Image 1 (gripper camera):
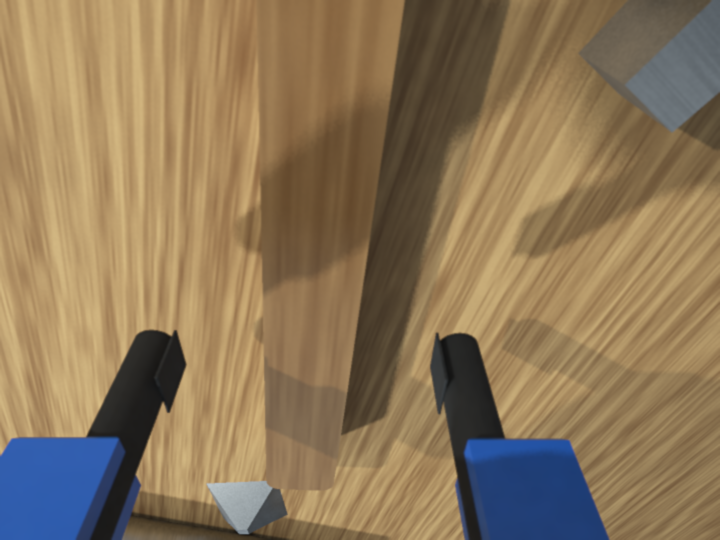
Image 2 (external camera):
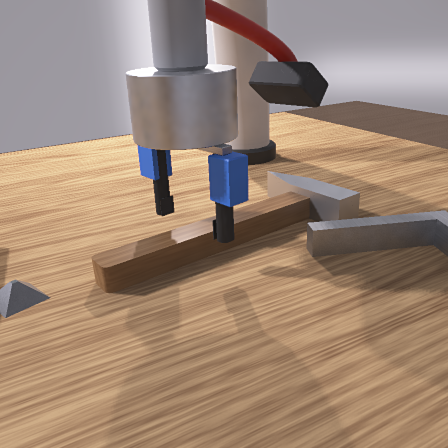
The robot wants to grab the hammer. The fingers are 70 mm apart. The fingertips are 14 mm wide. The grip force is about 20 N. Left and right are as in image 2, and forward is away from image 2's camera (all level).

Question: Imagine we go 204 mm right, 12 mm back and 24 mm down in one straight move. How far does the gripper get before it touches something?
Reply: About 40 mm
